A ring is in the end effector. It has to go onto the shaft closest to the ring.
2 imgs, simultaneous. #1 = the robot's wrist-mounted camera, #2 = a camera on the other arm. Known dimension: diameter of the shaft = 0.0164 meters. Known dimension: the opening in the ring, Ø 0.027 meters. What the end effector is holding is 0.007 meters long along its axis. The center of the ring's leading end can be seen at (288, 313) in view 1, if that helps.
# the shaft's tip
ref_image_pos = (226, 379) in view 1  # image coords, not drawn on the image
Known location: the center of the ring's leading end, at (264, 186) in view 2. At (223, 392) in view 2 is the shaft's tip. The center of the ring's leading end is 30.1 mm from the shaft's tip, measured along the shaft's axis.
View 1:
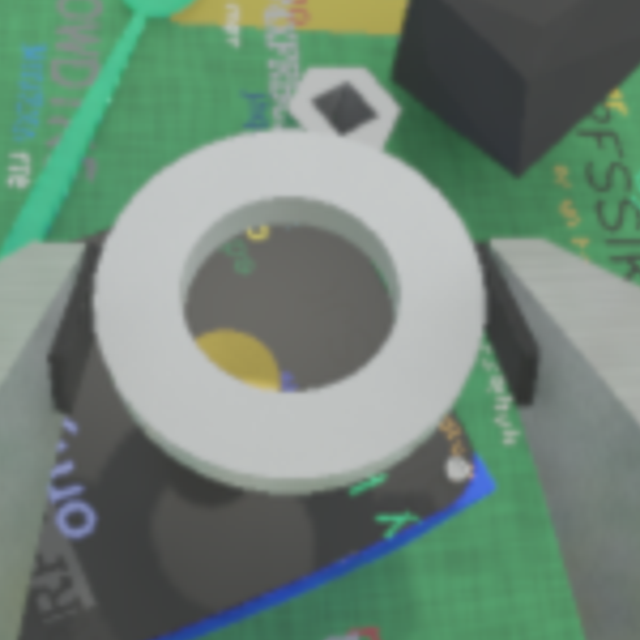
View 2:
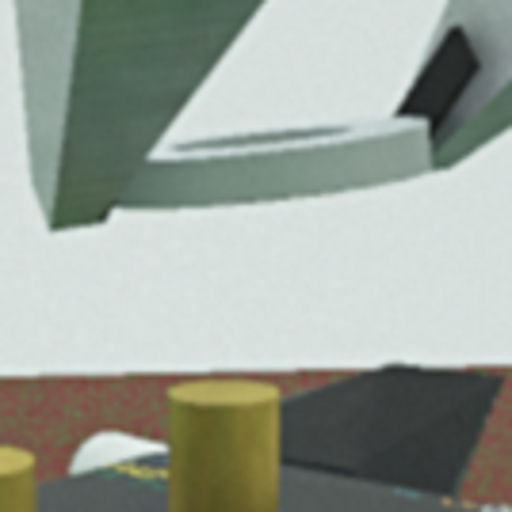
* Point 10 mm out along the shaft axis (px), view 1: (229, 359)
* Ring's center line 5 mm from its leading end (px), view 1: (289, 296)
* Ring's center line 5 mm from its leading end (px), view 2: (261, 151)
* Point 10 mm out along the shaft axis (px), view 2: (223, 325)
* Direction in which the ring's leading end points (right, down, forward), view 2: [0.11, 0.97, 0.21]
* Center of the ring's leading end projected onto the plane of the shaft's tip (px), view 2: (264, 388)
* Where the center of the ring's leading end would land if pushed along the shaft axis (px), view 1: (268, 382)
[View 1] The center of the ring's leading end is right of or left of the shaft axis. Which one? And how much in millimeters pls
Right, 6 mm
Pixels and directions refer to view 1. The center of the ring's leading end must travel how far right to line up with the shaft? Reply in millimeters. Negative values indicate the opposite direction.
-6
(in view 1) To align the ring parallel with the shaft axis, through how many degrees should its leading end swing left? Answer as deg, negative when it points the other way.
5
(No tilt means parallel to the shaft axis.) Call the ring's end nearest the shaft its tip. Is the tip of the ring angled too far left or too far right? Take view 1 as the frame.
Too far right
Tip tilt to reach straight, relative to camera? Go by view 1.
3° away from the camera.
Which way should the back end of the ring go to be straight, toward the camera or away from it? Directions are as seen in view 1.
Toward the camera, by 3°.
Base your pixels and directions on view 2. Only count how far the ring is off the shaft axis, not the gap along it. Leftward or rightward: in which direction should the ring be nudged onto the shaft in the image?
Leftward
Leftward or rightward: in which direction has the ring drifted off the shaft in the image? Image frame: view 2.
Rightward
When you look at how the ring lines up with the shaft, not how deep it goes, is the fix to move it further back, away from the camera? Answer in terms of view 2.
No
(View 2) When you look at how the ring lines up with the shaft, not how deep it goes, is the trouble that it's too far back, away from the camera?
Yes
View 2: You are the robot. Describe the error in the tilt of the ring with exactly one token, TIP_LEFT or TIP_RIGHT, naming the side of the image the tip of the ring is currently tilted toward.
TIP_RIGHT
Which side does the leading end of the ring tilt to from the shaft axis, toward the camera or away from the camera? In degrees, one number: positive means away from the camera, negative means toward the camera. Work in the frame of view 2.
-1
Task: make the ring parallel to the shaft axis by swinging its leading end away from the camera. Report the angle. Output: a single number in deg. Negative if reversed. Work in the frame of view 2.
1
